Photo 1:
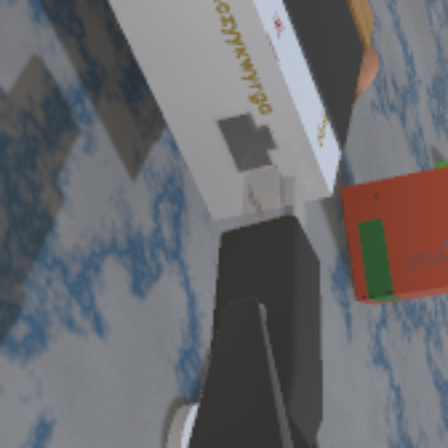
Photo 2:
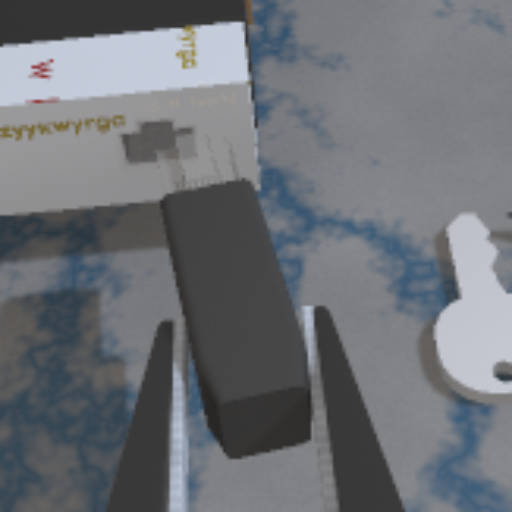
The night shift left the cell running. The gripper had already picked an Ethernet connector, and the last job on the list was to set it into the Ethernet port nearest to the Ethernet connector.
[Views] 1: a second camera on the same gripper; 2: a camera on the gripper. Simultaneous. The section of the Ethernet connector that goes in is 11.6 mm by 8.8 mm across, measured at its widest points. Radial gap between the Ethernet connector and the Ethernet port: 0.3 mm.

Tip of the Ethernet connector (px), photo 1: (272, 191)
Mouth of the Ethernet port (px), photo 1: (244, 142)
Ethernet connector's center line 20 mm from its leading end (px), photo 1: (269, 268)
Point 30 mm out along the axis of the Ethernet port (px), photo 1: (211, 236)
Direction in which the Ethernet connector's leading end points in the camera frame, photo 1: [0.04, -0.65, 0.75]
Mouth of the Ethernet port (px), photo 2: (159, 146)
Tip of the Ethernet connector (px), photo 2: (194, 159)
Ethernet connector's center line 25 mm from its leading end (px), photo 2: (222, 264)
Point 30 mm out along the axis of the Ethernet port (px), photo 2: (159, 282)
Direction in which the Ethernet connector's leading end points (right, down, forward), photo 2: [-0.18, -0.58, 0.79]
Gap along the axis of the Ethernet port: 9.5 mm
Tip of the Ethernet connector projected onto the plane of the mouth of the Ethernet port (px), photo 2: (193, 120)
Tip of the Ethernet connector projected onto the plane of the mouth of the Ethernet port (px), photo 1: (280, 163)

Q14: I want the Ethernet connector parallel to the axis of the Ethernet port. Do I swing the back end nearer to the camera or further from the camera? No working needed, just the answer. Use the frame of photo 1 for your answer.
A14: Nearer

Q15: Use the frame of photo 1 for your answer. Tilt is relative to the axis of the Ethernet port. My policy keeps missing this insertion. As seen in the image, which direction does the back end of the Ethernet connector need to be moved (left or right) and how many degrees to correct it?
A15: Left, 9.7 degrees

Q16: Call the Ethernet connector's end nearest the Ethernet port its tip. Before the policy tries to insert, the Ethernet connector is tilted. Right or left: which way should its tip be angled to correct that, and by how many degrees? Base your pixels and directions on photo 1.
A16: Right, 9.7 degrees

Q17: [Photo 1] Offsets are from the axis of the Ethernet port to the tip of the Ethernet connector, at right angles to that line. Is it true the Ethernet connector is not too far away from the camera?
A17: No

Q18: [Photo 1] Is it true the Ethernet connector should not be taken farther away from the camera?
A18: Yes
